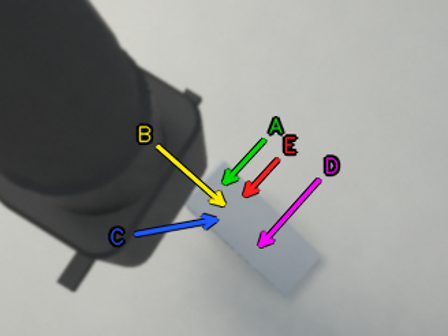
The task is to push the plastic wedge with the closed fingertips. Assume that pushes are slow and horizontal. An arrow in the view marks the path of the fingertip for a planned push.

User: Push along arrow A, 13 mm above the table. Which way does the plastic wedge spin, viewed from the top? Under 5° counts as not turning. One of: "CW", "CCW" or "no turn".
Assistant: CCW
